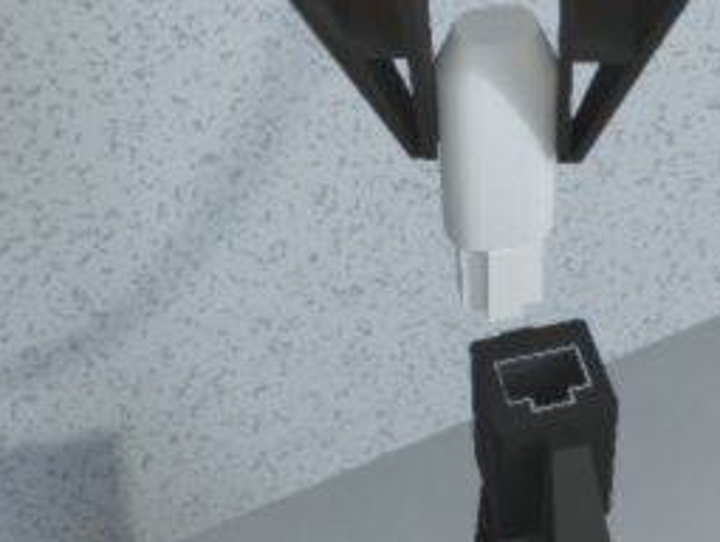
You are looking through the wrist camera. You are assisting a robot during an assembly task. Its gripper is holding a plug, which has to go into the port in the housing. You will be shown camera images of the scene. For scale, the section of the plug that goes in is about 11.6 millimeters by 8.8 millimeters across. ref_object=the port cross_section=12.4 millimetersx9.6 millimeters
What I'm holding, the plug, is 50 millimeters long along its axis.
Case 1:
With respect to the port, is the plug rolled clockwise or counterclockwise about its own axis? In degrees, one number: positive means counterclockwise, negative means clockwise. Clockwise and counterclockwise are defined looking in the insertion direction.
-4
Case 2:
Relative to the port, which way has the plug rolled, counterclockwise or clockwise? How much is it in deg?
clockwise, 4°
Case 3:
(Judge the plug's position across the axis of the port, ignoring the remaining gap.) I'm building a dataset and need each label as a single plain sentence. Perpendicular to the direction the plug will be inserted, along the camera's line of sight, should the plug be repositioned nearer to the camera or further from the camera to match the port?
It should be repositioned nearer to the camera.
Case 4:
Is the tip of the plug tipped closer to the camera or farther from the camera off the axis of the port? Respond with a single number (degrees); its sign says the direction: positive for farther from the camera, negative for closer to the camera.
0
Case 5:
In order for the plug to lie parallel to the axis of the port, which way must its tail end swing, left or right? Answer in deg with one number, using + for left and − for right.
1
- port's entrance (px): (542,374)
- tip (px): (498,292)
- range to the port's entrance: 20.4 cm
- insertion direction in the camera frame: [0.01, 0.71, 0.71]
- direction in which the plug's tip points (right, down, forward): [0.00, 0.70, 0.71]
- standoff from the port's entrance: 11.0 mm
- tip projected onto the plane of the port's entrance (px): (499,339)
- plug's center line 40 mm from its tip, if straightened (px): (493,85)
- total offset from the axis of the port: 9.5 mm
